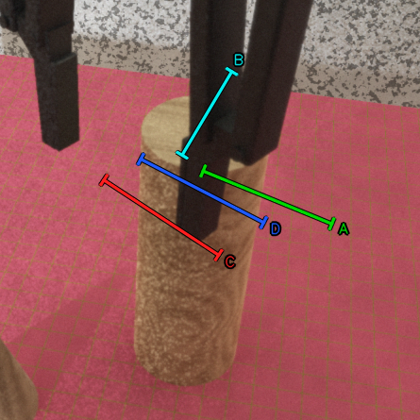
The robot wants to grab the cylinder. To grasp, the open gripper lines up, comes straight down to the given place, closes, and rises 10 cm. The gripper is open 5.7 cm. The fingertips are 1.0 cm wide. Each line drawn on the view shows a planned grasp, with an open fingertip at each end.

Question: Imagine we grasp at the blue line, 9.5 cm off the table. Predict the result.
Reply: It's held firmly, and lifts cleanly.
